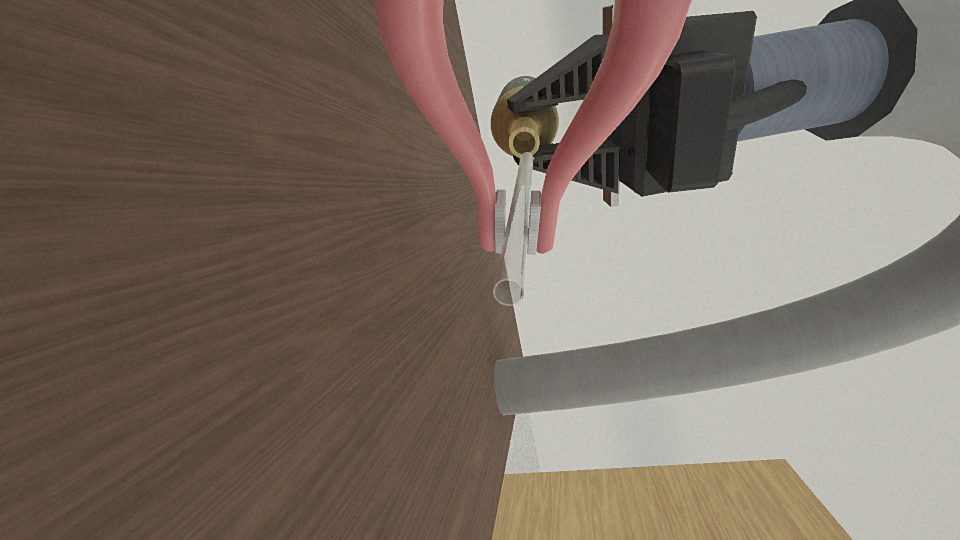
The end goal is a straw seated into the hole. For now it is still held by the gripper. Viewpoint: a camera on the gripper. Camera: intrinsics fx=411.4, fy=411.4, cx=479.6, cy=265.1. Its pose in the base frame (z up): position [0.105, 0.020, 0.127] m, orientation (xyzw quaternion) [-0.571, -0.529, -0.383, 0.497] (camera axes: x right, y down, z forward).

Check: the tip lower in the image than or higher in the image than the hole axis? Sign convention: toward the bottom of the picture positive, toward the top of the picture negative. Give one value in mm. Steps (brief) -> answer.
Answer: Tip at (526, 158), hole at (524, 143)
Gap along the axis ≈ 3.5 mm
Pushed straight in, it lands at (526, 156)
Its miss has a component of 13.7 px toward the bottom of the picture
Scale that way ≈ 2.03 px/mm
Offset = 13.7 / 2.03 = 6.7 mm
Answer: 6.7
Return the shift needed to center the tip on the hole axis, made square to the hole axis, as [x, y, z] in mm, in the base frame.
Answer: [-5.9, -3.7, -0.1]
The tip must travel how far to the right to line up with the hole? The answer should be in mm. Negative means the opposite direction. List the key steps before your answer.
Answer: Tip at (526, 158), hole at (524, 143)
Gap along the axis ≈ 3.5 mm
Pushed straight in, it lands at (526, 156)
Its miss has a component of 3.6 px to the right
Scale that way ≈ 2.02 px/mm
Offset = 3.6 / 2.02 = 1.8 mm
Answer: -1.8
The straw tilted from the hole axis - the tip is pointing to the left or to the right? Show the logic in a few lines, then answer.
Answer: Tip at (526, 158)
50 mm back along its center line: (523, 184)
If it were straight, that would be at (527, 190)
The difference has a component of 4.2 px to the left
At about 2.59 px/mm, that's 4.2 / 2.59 = 1.6 mm
Its rear end leans asin(1.6 / 50) = 2° that way, so its tip points to the right
Answer: Right
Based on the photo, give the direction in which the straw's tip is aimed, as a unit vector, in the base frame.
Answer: [-0.48, 0.87, 0.00]
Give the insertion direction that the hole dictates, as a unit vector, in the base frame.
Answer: [-0.53, 0.85, -0.02]
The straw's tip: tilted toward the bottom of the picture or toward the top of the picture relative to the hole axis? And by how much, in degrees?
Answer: Down, 3°
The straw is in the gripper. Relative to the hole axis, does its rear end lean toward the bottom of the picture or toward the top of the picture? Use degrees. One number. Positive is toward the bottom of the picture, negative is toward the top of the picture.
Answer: -3
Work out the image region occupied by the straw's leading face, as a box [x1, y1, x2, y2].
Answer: [520, 152, 533, 164]
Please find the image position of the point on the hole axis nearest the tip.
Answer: (524, 144)
